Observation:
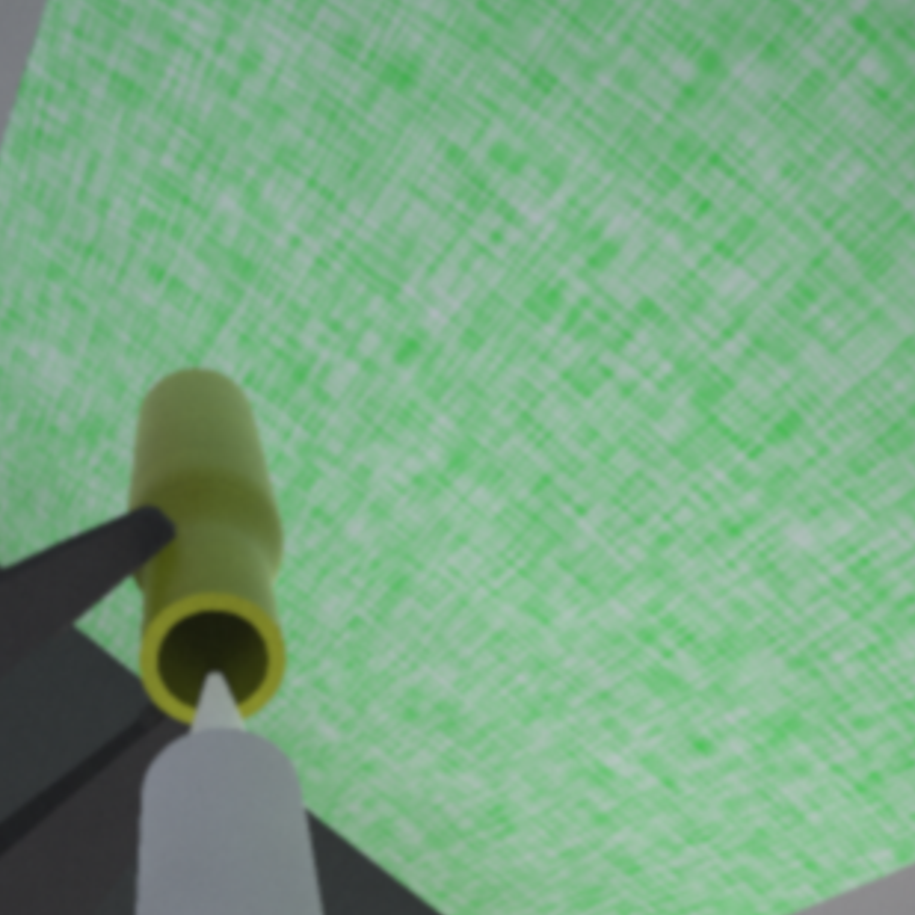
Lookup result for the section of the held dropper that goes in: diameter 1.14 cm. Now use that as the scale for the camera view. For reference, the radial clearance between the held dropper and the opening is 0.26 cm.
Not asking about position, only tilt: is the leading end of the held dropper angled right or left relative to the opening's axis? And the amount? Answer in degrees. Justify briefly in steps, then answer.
Leading end at [215, 680]
50 mm back along its center line: [227, 895]
If it were straight, that would be at [230, 895]
The difference has a component of 2.7 px left
At about 9.83 px/mm, that's 2.7 / 9.83 = 0.3 mm
Its rear end leans asin(0.3 / 50) = 0° that way
Answer: 0°

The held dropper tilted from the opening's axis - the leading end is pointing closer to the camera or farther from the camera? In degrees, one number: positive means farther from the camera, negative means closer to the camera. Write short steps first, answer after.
Leading end at [215, 680]
50 mm back along its center line: [227, 895]
If it were straight, that would be at [230, 895]
The difference has a component of 0.3 px closer to the camera
At about 7.87 px/mm, that's 0.3 / 7.87 = 0.0 mm
Its rear end leans asin(0.0 / 50) = 0° that way
Answer: 0

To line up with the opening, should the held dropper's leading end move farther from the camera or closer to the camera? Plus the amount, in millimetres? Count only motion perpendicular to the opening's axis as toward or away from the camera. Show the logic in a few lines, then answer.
Leading end at [215, 680], opening at [212, 661]
Gap along the axis ≈ 10.6 mm
Pushed straight in, it lands at [212, 648]
Its miss has a component of 12.7 px closer to the camera
Scale that way ≈ 6.22 px/mm
Offset = 12.7 / 6.22 = 2.0 mm
Answer: farther, 2.0 mm
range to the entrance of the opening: 17.9 cm
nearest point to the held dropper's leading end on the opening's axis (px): [215, 693]
